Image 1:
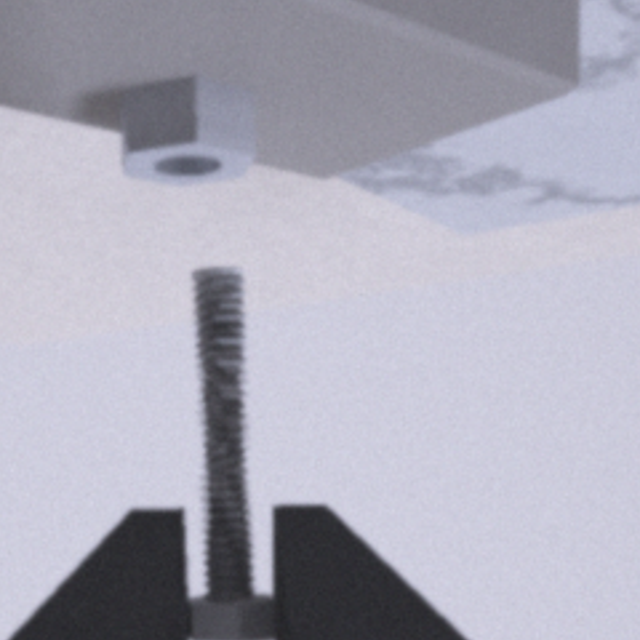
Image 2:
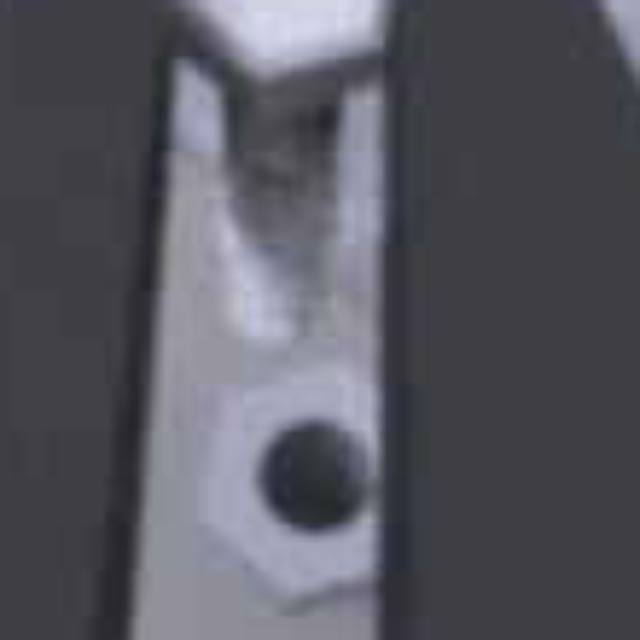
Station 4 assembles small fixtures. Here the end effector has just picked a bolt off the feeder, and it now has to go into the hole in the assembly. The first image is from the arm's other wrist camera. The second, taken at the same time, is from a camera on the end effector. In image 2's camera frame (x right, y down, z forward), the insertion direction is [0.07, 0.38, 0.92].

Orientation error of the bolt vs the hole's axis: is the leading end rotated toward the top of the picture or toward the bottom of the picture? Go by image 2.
down
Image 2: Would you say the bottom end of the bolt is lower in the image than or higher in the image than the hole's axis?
higher
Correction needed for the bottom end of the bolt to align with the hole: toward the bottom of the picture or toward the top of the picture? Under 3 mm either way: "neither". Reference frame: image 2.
down
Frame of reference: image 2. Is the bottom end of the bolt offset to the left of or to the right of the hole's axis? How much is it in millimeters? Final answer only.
left, 2.1 mm
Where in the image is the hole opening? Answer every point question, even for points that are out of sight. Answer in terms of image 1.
(187, 166)
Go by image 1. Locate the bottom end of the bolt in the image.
(218, 270)
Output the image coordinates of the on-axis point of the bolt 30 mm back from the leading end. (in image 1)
(228, 552)
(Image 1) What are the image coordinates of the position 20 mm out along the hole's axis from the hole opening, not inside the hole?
(193, 372)
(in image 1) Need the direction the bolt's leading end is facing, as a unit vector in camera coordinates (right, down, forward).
[-0.04, -0.99, -0.13]
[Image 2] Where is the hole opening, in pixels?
(316, 476)
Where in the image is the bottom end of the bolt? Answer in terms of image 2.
(277, 296)
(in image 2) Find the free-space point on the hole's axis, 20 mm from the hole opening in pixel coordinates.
(328, 386)
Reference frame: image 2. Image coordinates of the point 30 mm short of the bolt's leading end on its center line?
(282, 61)
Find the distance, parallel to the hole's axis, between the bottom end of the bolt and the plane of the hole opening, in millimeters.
8.4 mm
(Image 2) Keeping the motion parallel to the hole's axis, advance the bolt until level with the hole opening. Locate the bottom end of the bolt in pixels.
(274, 339)
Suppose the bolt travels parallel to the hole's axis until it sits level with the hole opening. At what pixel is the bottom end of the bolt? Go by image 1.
(216, 188)
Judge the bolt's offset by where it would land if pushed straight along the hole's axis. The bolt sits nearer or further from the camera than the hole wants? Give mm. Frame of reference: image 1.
Further, 8.0 mm.
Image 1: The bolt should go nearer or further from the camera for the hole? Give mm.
Nearer, 8.0 mm.
